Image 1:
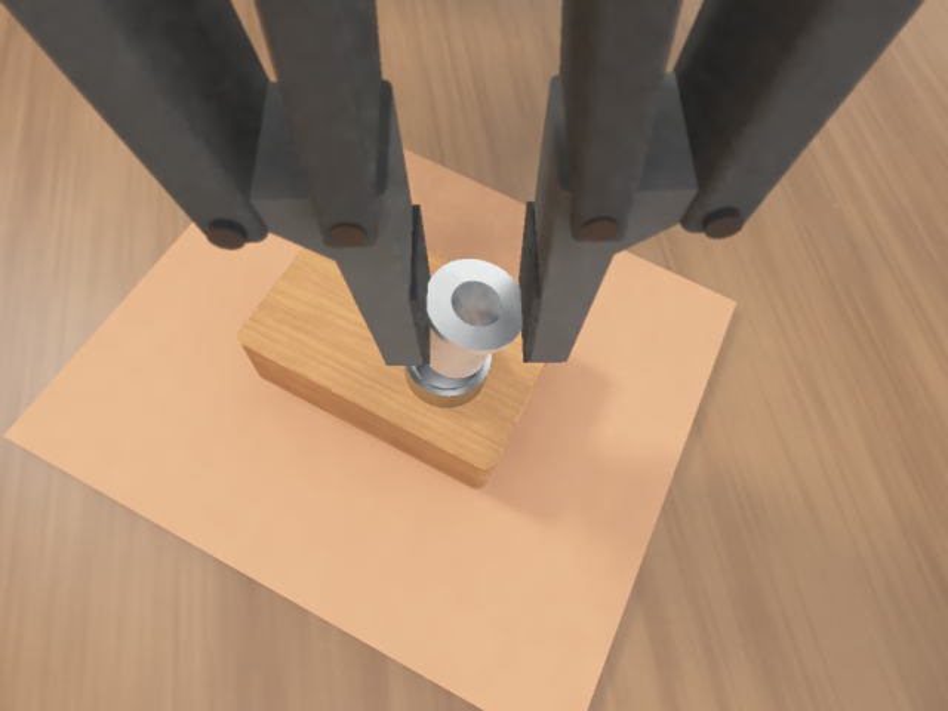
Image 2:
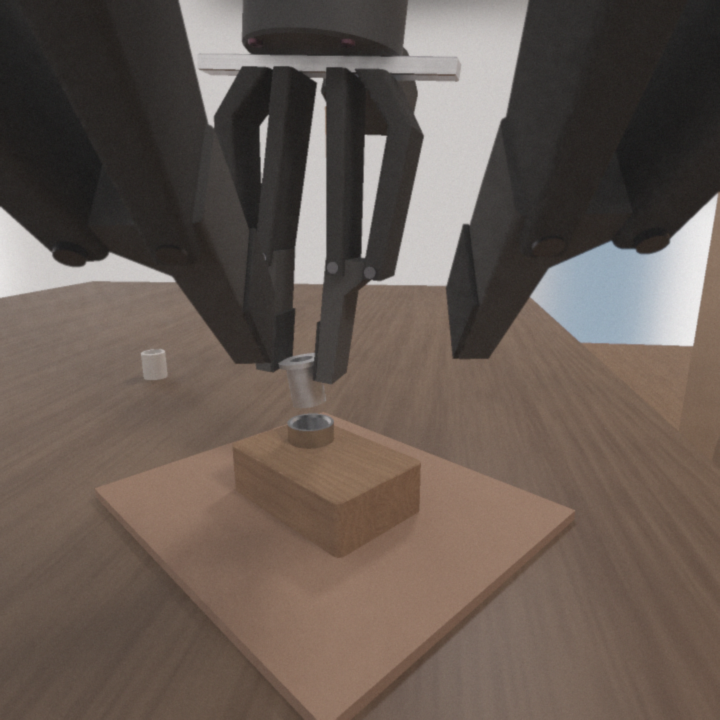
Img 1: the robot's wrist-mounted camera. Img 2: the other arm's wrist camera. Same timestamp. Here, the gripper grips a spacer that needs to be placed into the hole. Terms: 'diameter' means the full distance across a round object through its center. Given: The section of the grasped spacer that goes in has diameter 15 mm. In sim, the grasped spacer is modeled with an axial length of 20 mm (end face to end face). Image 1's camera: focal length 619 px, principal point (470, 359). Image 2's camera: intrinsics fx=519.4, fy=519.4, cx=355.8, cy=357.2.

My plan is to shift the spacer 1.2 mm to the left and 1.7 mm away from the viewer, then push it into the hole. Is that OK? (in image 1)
Not yet. Swing the spacer's top 9° to the left, pivoting on its leading end. Then make that move, and guide it straight in.
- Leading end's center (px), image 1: (454, 347)
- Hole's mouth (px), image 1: (447, 355)
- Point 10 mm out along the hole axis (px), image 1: (450, 336)
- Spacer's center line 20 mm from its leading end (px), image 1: (476, 303)
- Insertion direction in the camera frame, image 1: [-0.09, 0.41, 0.91]
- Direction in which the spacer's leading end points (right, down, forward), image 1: [-0.24, 0.40, 0.88]
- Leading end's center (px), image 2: (309, 402)
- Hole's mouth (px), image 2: (310, 421)
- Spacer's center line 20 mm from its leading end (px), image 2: (301, 359)
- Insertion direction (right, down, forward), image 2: [0.01, 0.97, 0.26]
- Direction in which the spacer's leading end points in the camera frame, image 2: [0.16, 0.96, 0.21]
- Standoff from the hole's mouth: 8.4 mm
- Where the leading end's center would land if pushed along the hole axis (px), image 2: (310, 420)
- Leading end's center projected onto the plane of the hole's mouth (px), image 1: (452, 362)
